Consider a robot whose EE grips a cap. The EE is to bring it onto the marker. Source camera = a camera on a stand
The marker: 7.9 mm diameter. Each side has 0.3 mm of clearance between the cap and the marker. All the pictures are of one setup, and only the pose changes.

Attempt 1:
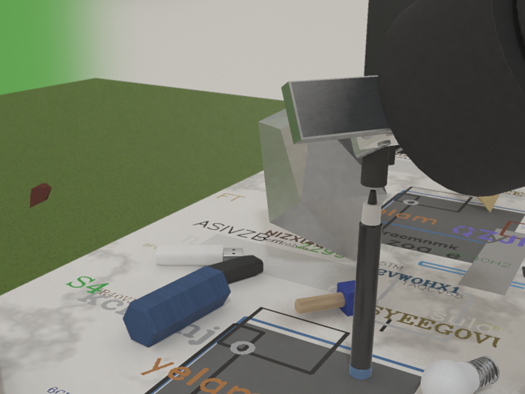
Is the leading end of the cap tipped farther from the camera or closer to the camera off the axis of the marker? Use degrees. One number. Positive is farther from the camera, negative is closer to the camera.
0

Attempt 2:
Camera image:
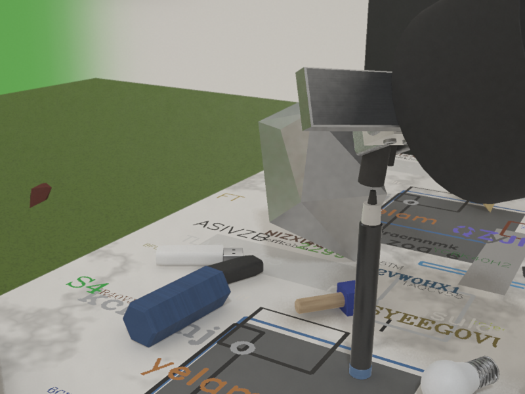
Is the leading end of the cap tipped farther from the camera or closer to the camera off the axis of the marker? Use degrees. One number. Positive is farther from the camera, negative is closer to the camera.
-1

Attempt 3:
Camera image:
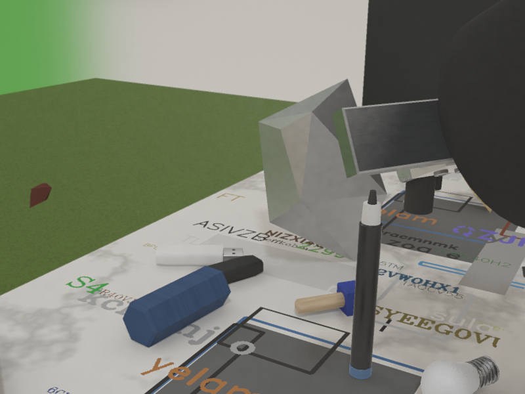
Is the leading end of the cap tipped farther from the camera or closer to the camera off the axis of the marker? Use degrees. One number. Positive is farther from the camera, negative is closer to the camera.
0

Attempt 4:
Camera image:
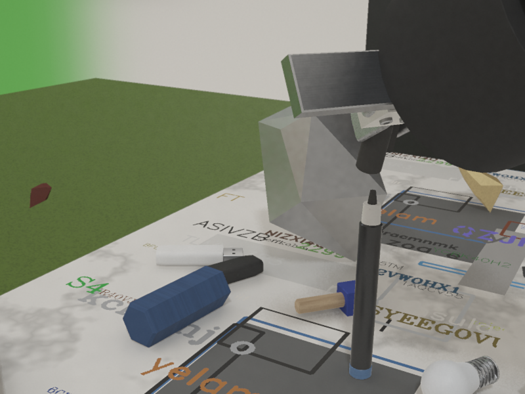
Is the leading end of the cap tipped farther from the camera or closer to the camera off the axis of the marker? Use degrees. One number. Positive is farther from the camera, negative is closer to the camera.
14

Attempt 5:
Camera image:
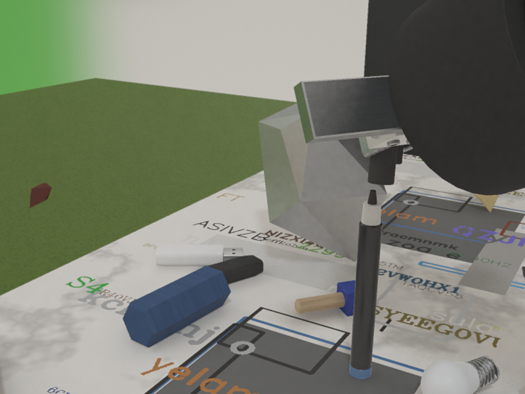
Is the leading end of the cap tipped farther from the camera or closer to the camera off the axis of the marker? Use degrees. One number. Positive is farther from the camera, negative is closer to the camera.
-9

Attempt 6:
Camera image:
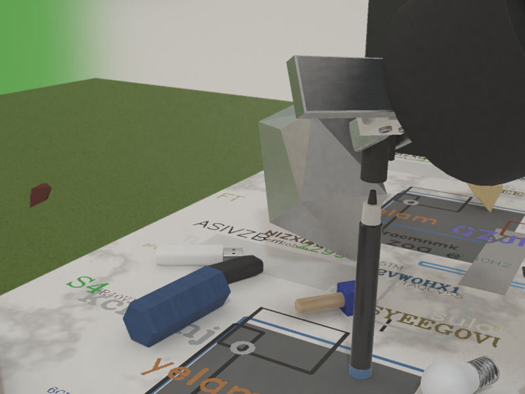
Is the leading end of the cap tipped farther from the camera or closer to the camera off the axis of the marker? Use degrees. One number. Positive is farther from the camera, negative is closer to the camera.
0

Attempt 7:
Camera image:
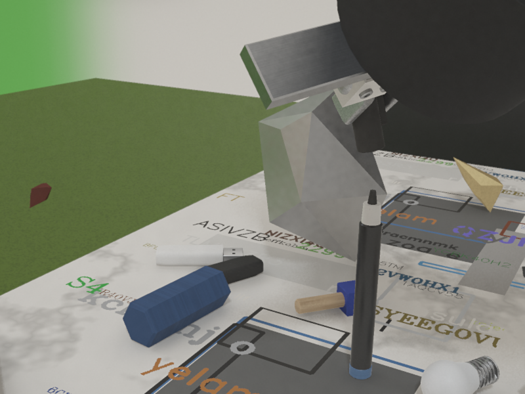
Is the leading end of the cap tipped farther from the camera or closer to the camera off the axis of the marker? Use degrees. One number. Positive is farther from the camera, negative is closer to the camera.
0

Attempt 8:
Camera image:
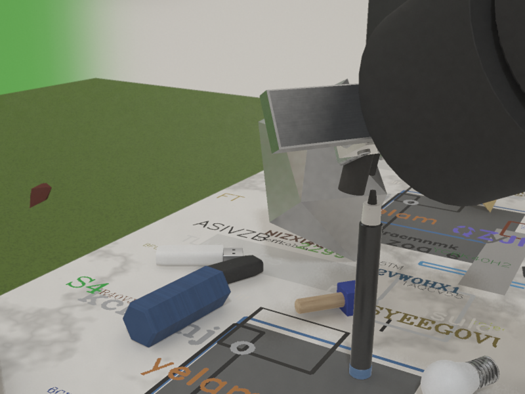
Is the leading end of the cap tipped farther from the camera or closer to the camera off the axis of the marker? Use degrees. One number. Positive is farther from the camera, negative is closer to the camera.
-7
